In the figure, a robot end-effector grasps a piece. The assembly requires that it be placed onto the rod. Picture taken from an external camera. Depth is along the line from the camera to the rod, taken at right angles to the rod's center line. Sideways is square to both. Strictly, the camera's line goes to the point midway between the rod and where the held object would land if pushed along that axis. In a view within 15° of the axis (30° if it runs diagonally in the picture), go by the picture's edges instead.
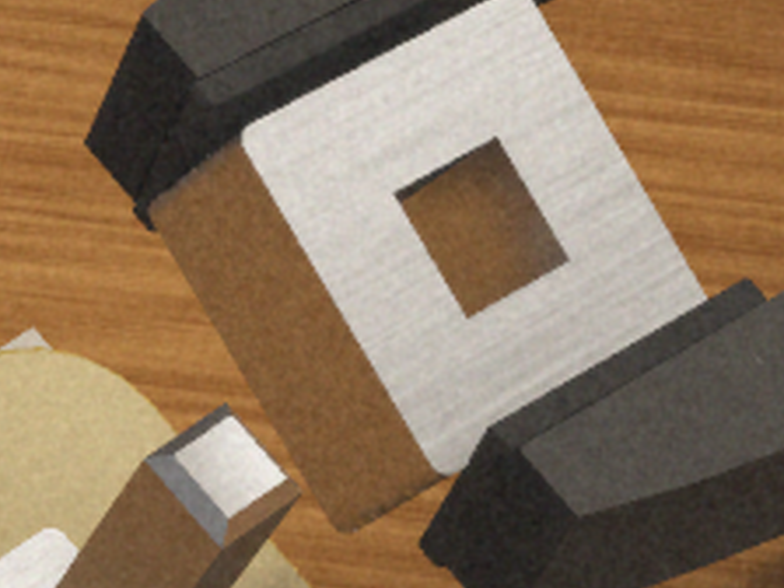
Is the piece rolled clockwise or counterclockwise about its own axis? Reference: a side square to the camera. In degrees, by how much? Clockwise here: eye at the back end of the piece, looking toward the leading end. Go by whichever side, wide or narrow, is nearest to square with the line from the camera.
clockwise, 4°
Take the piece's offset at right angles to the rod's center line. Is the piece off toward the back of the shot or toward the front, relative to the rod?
Toward the back
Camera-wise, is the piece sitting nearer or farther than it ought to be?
farther
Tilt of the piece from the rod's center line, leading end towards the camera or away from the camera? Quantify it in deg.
away, 6°
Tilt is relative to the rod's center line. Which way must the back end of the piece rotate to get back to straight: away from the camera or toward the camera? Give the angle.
Away from the camera, 6°
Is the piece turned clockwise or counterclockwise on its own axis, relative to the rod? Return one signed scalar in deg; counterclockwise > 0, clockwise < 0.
-4
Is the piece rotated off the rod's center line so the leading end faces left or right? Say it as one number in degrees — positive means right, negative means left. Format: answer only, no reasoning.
-11
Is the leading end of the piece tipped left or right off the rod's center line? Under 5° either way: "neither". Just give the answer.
left
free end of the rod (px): (230, 466)
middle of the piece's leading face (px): (380, 295)
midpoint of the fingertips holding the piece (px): (312, 329)
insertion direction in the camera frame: [-0.36, 0.43, 0.83]
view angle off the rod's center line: 36°
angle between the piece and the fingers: 92°
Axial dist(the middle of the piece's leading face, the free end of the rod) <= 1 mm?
no
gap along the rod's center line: 24 mm
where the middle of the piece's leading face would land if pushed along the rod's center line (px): (262, 457)
